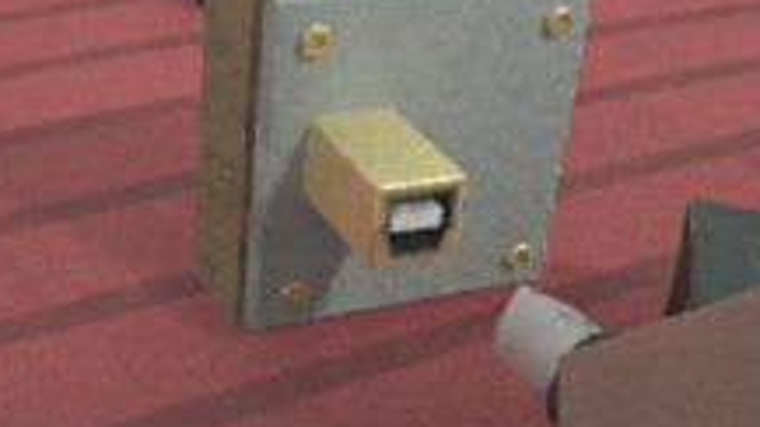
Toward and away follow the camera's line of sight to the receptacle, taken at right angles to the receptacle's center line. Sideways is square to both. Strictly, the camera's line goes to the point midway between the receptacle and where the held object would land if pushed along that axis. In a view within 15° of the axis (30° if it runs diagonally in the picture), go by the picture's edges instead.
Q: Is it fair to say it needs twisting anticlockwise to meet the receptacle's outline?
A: Yes

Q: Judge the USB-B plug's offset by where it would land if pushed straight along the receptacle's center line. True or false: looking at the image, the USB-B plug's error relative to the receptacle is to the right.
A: True

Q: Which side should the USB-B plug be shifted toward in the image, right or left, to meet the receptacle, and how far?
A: Left, 0.7 mm
